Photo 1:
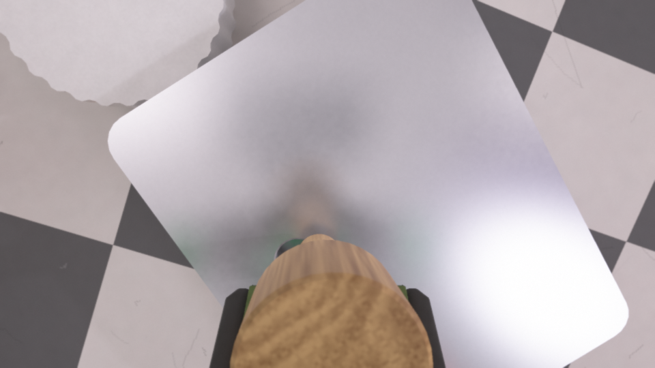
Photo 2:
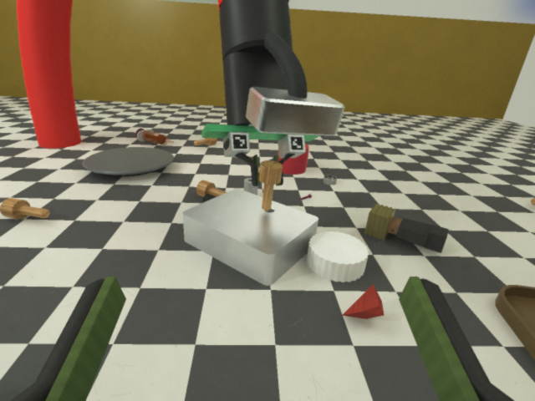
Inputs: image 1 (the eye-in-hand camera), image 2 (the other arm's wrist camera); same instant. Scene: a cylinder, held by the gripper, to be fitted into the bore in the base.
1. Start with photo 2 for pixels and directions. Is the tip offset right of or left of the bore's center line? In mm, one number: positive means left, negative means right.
3.2
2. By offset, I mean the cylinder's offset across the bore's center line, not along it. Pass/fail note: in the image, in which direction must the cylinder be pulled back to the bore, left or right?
Right
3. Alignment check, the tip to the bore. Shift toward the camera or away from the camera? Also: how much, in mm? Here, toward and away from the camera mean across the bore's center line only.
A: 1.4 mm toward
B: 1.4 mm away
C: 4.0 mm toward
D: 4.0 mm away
D
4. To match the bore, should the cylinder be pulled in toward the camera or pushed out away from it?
Pushed out
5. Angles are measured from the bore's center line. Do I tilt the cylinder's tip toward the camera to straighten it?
Yes.
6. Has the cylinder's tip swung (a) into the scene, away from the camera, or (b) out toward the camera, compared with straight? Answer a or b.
a
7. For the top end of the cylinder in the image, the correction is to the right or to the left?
left
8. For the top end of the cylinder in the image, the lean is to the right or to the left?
right
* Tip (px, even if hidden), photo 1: [318, 253]
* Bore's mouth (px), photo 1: [297, 260]
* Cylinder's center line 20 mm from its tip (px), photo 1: [322, 285]
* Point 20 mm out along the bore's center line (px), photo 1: [296, 300]
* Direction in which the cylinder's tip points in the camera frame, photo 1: [-0.05, -0.08, 1.00]
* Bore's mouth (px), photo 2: [269, 210]
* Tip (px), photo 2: [266, 209]
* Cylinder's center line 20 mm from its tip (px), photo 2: [268, 190]
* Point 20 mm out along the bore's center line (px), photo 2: [270, 191]
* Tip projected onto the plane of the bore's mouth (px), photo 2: [265, 212]
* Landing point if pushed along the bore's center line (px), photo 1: [318, 249]
